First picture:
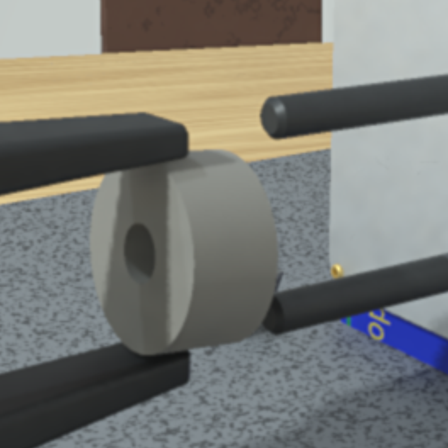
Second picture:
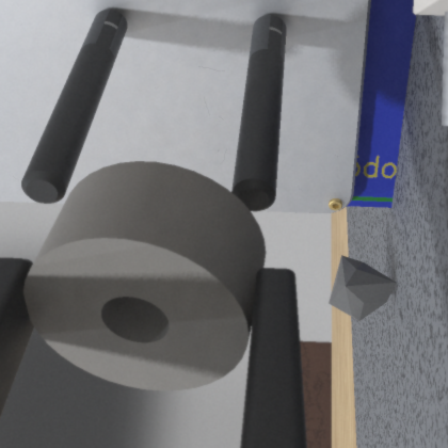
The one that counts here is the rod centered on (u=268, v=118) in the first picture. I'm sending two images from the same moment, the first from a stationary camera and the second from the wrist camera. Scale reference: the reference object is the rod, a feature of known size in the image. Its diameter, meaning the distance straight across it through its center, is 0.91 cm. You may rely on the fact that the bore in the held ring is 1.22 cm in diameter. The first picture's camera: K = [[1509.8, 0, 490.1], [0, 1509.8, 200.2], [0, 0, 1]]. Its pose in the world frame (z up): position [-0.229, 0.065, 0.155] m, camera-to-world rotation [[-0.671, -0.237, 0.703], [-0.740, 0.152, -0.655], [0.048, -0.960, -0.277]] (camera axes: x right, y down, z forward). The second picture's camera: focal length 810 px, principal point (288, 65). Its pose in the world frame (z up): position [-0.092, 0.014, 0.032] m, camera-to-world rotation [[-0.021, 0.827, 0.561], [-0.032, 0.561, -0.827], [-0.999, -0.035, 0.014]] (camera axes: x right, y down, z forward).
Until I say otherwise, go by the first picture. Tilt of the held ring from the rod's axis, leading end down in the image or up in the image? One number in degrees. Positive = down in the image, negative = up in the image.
6
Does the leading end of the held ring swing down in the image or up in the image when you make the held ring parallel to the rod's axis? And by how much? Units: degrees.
up, 6°
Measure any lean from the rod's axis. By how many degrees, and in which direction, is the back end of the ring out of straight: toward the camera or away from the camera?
2°, toward the camera
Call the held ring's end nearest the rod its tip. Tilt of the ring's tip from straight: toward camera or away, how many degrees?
Away, 2°
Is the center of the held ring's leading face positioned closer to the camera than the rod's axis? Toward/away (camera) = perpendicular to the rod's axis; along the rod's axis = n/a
no
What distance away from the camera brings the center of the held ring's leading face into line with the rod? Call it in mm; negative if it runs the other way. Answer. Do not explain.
-10
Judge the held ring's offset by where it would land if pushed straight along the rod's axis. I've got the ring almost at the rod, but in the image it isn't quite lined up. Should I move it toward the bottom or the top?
top
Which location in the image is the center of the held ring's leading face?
(222, 246)
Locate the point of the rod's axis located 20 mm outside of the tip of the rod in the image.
(183, 130)
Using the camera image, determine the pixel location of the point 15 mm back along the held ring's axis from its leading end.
(158, 251)
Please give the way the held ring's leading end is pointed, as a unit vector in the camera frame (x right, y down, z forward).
[0.73, -0.05, 0.68]
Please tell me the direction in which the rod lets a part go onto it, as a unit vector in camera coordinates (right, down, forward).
[0.74, -0.15, 0.65]
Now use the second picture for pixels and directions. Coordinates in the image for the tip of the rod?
(41, 191)
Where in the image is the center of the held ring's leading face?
(163, 239)
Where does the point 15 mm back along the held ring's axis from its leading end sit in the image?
(142, 300)
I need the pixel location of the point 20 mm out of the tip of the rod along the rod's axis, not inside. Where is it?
(10, 267)
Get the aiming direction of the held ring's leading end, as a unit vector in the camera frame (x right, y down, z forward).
[0.14, -0.56, 0.82]
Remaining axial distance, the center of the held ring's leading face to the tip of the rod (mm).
10 mm
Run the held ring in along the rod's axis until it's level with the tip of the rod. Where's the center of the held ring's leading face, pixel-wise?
(171, 204)
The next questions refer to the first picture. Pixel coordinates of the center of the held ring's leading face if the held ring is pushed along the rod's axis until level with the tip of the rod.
(262, 238)
